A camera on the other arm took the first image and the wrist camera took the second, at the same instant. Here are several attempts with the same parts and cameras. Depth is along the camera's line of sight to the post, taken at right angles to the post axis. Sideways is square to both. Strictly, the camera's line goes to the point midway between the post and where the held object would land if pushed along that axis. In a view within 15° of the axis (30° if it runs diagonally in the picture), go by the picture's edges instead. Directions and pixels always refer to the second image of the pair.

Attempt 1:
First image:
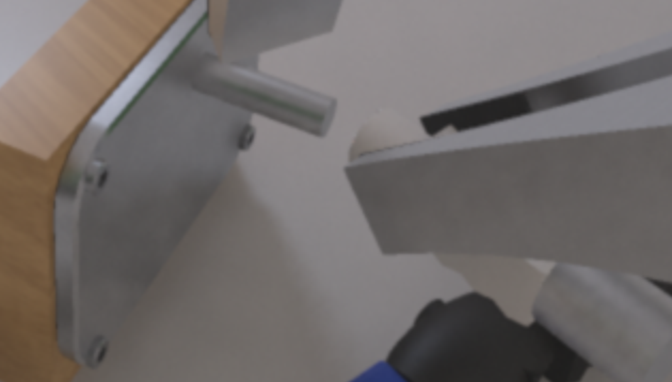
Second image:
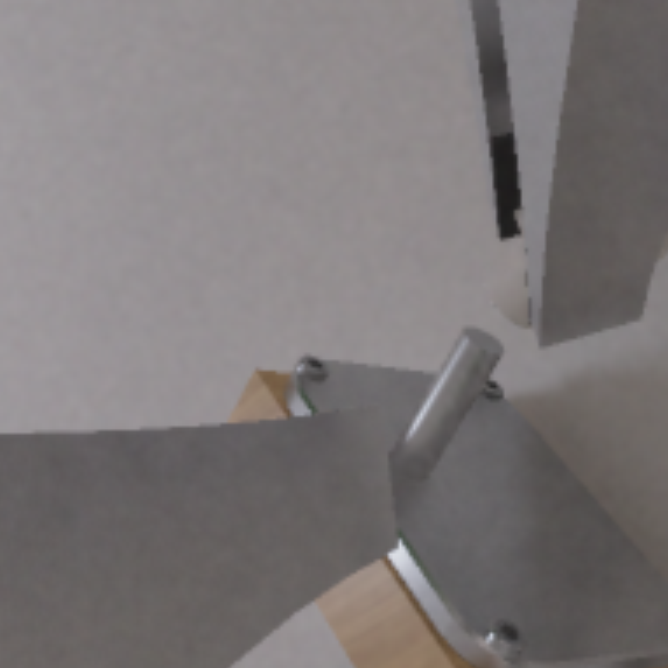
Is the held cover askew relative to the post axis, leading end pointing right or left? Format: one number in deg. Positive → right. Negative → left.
-16.5
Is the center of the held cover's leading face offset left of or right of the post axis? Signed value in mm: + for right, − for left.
0.5
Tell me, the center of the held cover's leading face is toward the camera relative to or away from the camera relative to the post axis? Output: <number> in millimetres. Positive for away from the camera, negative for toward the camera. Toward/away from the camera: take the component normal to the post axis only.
2.1
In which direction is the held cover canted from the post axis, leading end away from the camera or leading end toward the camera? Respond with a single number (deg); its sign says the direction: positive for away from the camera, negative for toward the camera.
14.6
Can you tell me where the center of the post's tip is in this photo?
(483, 340)

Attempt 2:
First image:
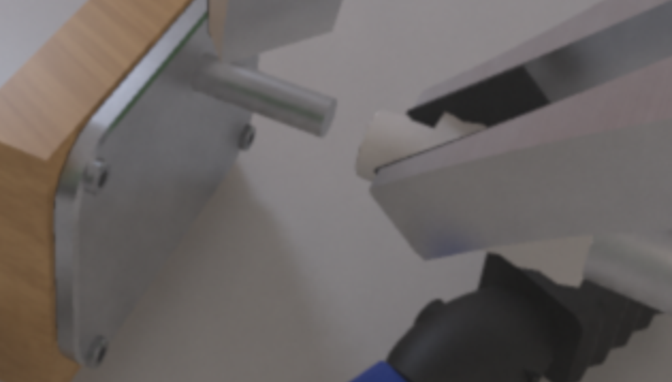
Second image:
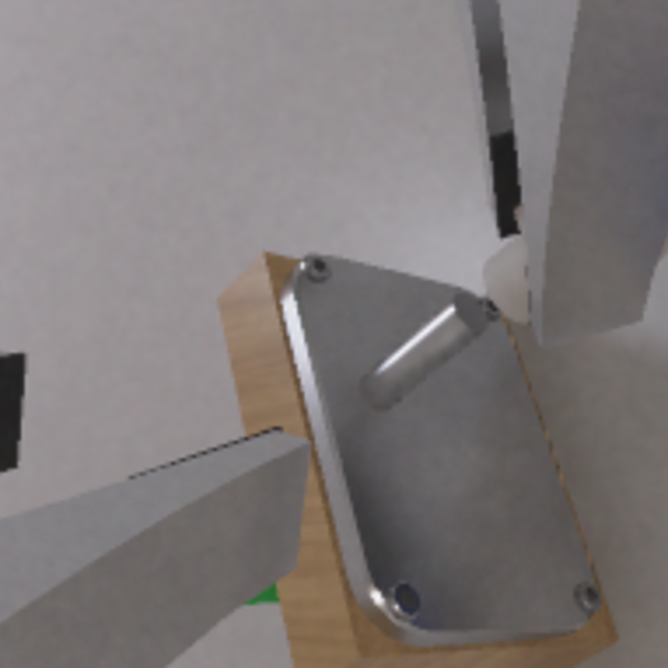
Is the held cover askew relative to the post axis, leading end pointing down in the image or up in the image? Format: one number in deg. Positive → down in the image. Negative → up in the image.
-2.1
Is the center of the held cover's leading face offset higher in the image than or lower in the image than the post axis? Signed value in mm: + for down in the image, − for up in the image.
1.6
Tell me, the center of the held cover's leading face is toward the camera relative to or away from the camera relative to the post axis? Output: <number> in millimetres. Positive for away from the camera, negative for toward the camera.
0.4
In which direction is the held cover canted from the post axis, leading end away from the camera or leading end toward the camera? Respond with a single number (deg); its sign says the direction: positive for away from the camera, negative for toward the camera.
4.0
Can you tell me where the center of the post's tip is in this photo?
(471, 312)
